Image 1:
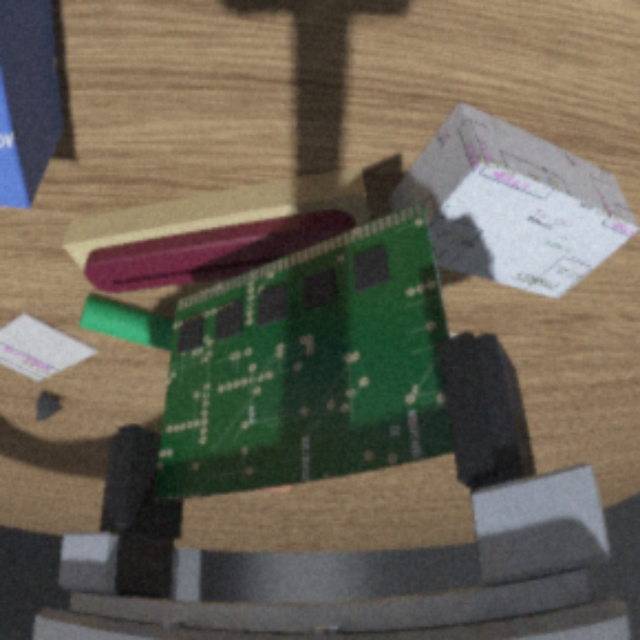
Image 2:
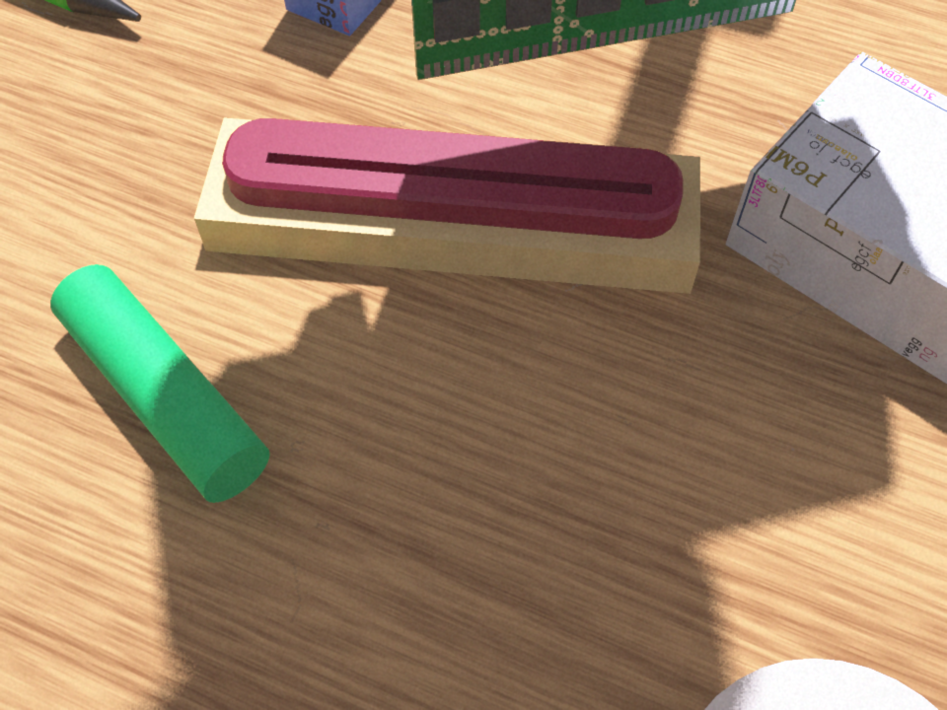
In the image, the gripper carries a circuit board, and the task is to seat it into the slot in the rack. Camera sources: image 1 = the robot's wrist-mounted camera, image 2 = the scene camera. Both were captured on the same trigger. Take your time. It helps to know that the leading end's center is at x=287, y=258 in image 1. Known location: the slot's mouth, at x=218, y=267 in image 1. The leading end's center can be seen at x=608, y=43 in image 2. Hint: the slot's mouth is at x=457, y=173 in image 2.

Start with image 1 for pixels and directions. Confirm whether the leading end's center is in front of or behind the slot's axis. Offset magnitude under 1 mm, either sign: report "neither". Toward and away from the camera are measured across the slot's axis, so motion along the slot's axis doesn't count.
in front

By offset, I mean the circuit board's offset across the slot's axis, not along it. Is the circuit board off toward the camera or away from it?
toward

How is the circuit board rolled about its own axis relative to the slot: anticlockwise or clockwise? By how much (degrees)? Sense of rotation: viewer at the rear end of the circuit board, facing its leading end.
anticlockwise, 20°

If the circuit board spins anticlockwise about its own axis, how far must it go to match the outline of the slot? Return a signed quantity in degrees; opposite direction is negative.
-20

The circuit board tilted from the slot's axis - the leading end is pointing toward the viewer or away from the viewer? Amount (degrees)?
0°

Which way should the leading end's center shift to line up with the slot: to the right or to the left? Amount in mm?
left, 20 mm

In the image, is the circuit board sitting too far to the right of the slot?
Yes
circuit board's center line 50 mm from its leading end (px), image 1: x=287, y=436
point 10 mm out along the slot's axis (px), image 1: x=216, y=292
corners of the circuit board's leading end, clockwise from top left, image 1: x=181, y=298, x=414, y=204, x=417, y=207, x=185, y=301
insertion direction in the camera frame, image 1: [0.00, -0.80, 0.60]
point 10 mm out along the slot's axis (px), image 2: x=456, y=140
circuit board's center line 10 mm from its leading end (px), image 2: x=613, y=4
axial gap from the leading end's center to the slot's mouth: 18 mm
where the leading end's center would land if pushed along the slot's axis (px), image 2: x=599, y=105
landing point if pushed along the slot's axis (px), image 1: x=286, y=209

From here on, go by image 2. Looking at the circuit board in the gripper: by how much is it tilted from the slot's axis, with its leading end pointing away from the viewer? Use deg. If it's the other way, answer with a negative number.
0

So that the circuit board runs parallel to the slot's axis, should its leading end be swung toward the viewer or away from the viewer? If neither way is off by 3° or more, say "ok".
ok
